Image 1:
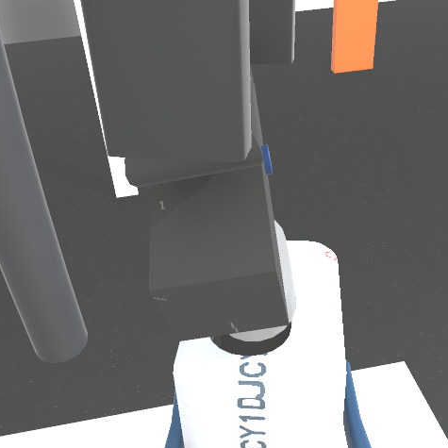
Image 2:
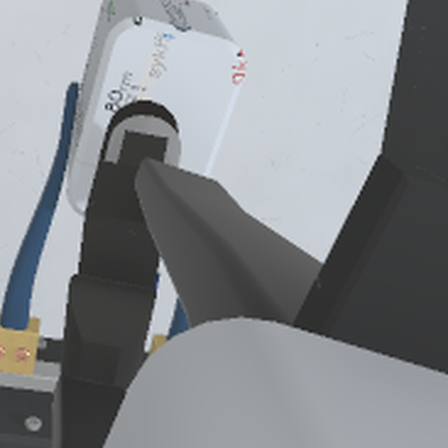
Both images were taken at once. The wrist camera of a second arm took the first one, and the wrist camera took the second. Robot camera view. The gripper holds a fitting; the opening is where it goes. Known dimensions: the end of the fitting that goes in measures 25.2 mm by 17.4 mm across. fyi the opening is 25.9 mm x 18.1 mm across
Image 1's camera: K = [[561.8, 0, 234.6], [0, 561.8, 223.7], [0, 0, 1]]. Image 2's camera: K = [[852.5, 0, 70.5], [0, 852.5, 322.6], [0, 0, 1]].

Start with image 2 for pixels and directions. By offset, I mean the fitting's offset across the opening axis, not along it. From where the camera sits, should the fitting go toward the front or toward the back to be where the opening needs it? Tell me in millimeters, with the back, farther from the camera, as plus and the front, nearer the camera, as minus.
+0.6 mm

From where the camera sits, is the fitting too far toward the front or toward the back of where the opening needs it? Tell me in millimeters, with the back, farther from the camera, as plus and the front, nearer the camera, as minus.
-0.6 mm
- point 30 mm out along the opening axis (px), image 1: (245, 195)
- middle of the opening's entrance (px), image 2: (137, 150)
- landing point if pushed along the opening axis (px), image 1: (255, 310)
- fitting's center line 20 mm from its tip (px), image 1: (238, 238)

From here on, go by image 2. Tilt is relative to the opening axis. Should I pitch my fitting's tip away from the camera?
Yes.

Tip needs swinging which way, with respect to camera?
Away from the camera.

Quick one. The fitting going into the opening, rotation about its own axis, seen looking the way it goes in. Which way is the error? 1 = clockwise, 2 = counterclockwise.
2

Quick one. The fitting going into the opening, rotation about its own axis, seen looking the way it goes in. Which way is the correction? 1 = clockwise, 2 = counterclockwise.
1

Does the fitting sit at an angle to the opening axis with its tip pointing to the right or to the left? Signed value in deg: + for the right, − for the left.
+14.6

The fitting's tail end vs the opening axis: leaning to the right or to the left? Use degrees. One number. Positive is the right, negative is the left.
-14.6

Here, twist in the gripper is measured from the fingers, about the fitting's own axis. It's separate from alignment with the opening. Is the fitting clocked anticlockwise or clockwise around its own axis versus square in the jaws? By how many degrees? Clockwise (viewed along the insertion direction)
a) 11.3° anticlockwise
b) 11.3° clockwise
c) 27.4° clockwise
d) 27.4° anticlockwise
a
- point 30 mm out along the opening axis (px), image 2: (145, 197)
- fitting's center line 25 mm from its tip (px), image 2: (128, 226)
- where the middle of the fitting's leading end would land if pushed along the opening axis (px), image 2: (142, 147)
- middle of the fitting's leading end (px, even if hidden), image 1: (254, 290)
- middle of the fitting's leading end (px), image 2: (143, 155)
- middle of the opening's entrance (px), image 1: (250, 313)
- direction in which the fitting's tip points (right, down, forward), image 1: [0.18, 0.58, 0.80]

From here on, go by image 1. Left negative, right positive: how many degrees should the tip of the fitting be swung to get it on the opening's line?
-7.8°
